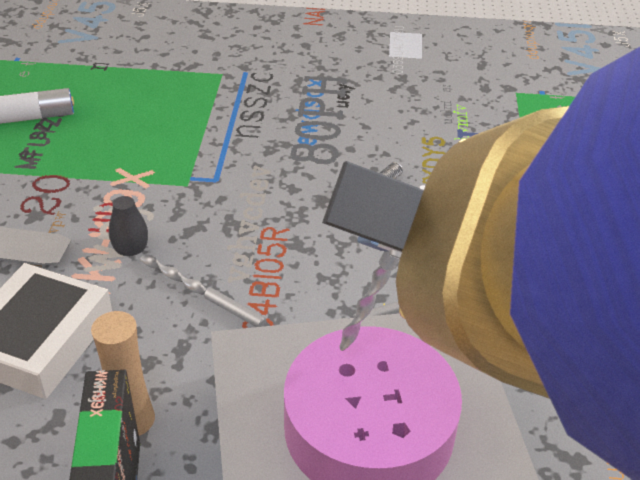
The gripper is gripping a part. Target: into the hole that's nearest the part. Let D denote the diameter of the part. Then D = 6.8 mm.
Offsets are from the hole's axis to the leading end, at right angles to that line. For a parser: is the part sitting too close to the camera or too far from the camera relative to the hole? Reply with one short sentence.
It is too far from the camera.

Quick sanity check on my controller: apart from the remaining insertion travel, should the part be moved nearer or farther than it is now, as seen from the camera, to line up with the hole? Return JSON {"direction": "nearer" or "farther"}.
{"direction": "nearer"}

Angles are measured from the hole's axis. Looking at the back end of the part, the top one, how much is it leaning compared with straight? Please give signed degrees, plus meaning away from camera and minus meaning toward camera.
+4°

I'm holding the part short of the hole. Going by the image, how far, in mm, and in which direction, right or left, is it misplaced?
2 mm, left

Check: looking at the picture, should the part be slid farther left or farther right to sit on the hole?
Farther right

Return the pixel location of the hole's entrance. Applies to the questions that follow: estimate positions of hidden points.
x=347, y=370

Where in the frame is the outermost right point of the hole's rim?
x=355, y=370

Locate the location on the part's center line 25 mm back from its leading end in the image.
x=364, y=305

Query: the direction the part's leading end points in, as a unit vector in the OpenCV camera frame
[-0.34, 0.73, 0.59]

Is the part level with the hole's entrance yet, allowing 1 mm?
No

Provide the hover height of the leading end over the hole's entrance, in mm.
10

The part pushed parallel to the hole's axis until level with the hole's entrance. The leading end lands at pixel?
x=342, y=361

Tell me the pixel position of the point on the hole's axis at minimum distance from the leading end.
x=348, y=354
